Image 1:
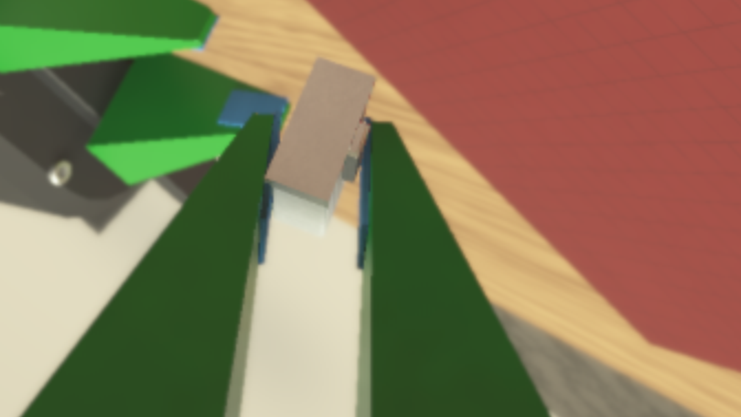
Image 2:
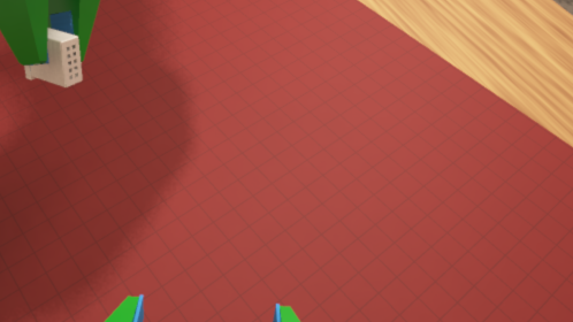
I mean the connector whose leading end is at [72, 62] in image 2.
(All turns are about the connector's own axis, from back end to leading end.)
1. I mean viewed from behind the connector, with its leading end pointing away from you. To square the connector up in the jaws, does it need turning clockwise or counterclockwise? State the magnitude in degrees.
16.9° counterclockwise
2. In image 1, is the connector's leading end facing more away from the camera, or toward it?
away
